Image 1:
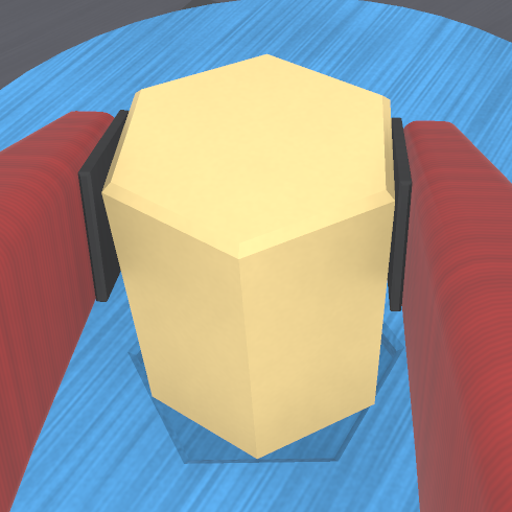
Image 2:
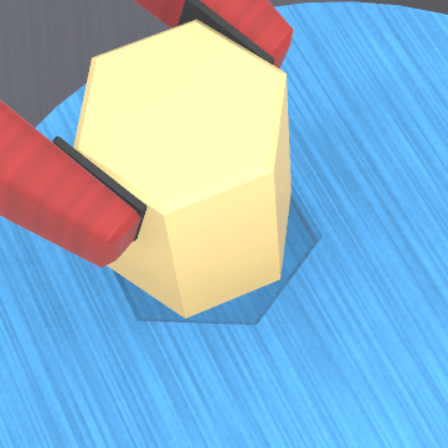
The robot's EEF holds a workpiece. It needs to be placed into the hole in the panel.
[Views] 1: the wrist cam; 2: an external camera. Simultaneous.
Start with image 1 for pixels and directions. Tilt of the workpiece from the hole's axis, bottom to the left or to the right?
left

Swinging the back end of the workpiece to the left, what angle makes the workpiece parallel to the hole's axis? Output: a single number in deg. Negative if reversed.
+2

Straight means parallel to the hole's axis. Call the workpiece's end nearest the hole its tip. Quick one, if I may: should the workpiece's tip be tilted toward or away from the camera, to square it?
Away

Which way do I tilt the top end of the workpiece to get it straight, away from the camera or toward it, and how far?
Toward the camera, 2 degrees

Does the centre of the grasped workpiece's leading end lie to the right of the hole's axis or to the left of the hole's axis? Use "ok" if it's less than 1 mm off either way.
ok

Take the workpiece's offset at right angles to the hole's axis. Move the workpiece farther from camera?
Yes

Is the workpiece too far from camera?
No
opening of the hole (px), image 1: (265, 349)
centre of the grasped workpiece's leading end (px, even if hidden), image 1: (268, 351)
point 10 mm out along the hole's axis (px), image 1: (261, 310)
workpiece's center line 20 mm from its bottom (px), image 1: (262, 263)
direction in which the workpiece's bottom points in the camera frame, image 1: [0.00, 0.72, 0.70]
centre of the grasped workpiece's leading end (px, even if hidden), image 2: (199, 229)
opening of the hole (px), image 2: (206, 232)
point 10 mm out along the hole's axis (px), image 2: (201, 204)
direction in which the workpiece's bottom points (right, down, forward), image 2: [-0.01, 0.49, 0.87]
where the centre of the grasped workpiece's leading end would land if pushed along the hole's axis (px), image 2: (200, 231)
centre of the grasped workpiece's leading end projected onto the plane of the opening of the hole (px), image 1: (268, 355)

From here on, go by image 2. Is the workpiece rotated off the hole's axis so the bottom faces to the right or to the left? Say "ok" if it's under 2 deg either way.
ok

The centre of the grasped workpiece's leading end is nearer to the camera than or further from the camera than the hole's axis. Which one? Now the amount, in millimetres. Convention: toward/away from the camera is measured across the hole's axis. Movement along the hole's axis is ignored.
0 mm
